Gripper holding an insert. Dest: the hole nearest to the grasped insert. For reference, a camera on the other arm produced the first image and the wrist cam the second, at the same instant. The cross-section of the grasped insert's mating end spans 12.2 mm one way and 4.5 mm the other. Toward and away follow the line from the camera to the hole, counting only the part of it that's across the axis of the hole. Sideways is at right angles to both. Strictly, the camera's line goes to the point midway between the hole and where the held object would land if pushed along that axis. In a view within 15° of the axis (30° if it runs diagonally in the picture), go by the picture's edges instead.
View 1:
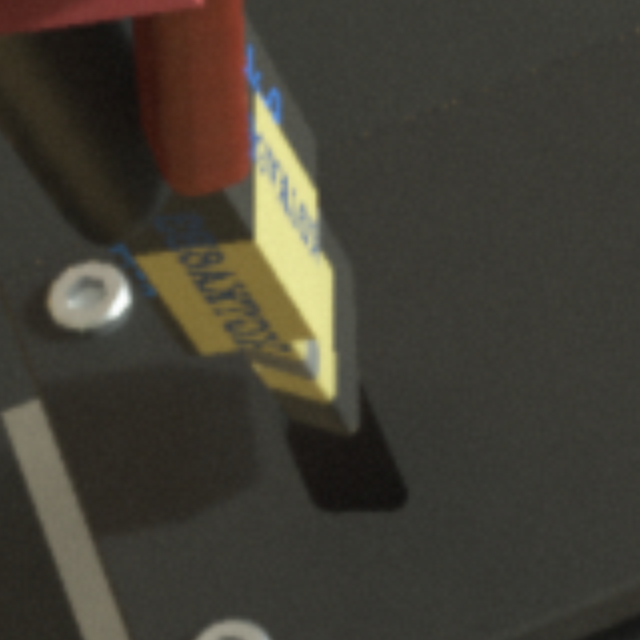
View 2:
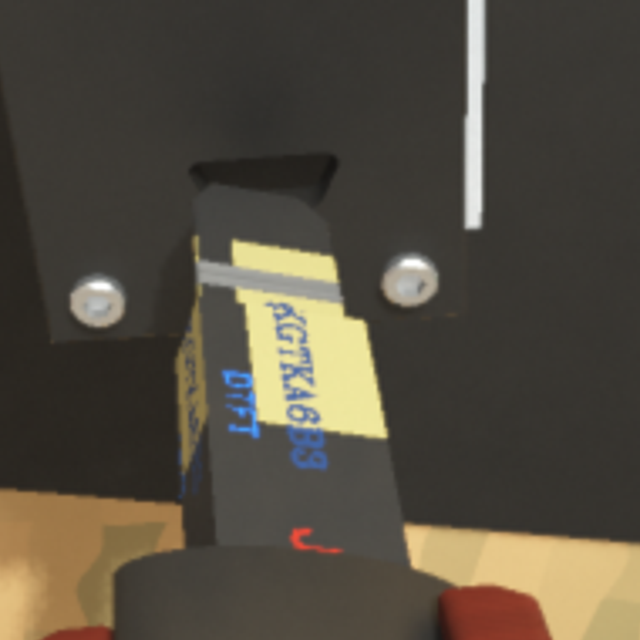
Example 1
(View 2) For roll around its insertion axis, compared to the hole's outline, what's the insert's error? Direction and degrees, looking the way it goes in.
Clockwise 20°

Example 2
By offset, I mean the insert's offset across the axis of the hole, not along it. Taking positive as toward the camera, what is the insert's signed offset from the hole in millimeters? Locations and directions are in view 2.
+1 mm

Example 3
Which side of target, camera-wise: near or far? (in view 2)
Near.

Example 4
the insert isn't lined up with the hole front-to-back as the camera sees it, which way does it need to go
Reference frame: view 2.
back, away from the camera

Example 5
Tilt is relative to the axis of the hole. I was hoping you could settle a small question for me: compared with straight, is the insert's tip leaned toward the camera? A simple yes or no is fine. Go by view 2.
Yes

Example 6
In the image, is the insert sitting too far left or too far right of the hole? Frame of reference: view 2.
Left

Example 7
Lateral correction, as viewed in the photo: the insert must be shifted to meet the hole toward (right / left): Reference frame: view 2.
Right

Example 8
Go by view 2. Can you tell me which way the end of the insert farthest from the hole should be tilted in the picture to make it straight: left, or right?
Left

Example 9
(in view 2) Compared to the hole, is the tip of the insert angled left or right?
Left.

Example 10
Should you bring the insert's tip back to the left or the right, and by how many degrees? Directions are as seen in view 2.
The right, 4°
